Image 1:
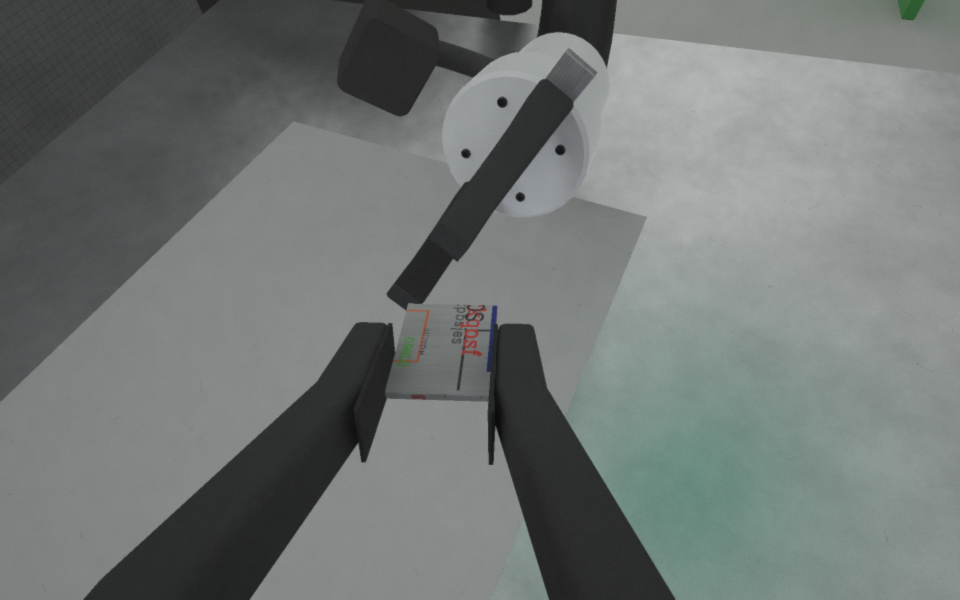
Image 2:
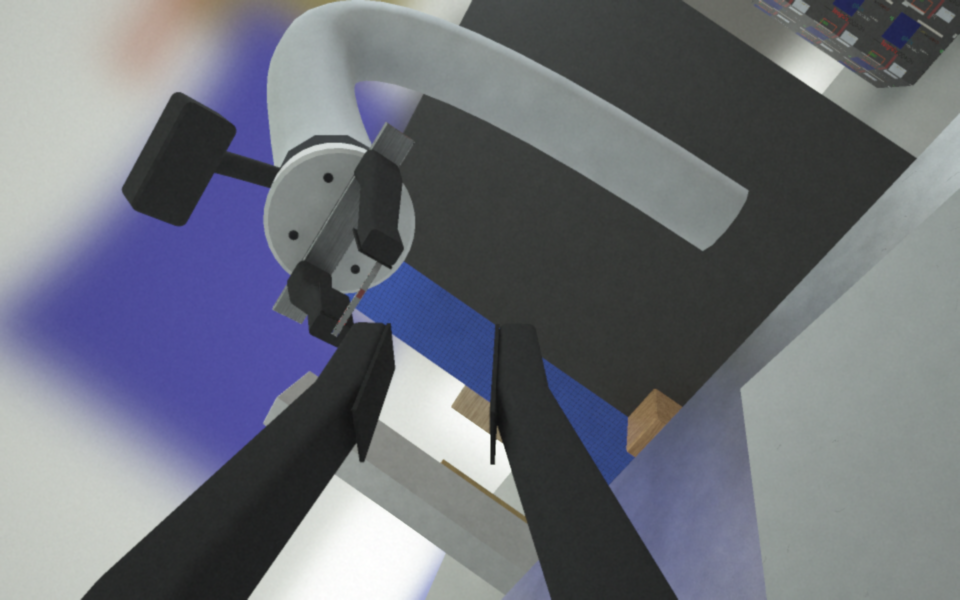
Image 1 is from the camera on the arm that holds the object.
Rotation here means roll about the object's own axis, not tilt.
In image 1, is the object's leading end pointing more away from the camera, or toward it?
Away
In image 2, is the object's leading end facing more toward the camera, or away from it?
Toward
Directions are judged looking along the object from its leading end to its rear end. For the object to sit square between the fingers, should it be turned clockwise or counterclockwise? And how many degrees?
0°
